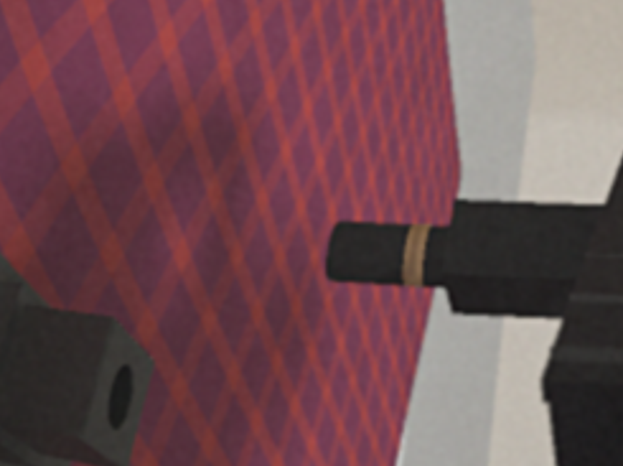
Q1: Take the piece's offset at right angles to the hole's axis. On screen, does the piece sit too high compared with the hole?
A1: Yes
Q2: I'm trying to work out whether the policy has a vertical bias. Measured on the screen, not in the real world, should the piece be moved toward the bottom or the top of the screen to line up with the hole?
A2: Bottom
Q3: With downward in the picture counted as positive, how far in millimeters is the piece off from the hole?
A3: -20.7 mm
